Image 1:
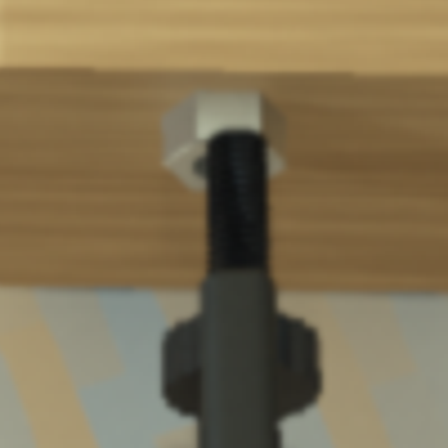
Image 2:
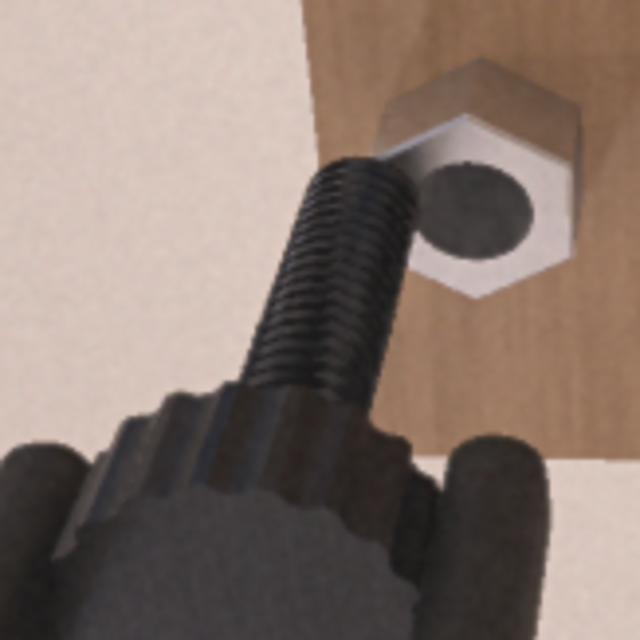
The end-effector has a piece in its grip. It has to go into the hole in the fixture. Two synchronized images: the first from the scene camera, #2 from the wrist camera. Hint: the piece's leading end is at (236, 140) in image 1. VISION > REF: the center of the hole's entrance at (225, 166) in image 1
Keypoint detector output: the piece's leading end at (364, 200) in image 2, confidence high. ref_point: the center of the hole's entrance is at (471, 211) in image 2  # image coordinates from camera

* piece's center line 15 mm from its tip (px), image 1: (238, 227)
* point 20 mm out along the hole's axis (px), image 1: (227, 281)
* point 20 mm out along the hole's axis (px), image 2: (433, 380)
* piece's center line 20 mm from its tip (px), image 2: (313, 368)
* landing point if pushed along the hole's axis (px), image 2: (364, 199)
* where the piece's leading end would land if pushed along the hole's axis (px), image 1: (236, 139)
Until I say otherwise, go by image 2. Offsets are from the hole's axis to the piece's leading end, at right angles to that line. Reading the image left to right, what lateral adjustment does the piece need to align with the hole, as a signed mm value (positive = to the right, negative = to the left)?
+8.9 mm
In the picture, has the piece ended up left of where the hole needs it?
Yes
